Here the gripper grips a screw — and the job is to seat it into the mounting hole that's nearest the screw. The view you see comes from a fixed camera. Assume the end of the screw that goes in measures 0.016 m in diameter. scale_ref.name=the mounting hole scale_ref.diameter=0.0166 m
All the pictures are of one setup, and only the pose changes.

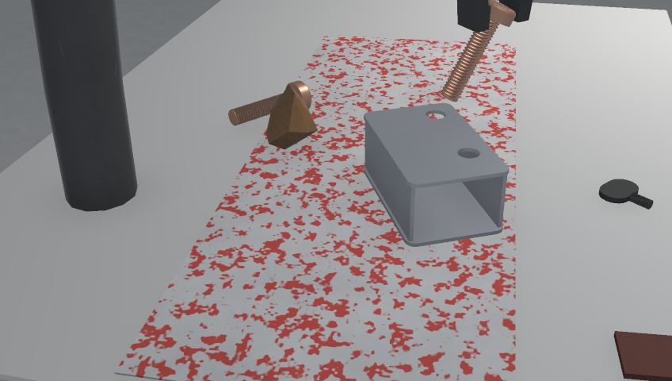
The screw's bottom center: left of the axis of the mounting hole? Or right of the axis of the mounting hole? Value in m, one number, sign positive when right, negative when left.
+0.0094
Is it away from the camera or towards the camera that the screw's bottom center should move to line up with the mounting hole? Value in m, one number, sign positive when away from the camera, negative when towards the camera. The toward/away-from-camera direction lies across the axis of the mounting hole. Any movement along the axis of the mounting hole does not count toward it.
+0.0025
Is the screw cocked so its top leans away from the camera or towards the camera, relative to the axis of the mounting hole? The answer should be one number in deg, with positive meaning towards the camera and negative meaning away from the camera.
-9
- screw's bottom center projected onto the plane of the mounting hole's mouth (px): [447, 116]

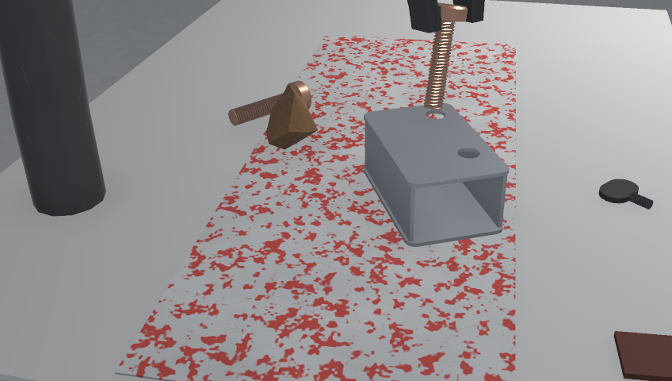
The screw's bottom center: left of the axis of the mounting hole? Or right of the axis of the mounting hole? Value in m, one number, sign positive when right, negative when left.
-0.0025
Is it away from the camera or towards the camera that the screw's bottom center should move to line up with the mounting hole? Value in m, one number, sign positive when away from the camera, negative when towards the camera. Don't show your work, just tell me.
+0.0039
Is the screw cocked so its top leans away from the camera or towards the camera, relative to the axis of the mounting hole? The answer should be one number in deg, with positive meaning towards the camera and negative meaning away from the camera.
-14
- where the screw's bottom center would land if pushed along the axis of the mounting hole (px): [432, 116]
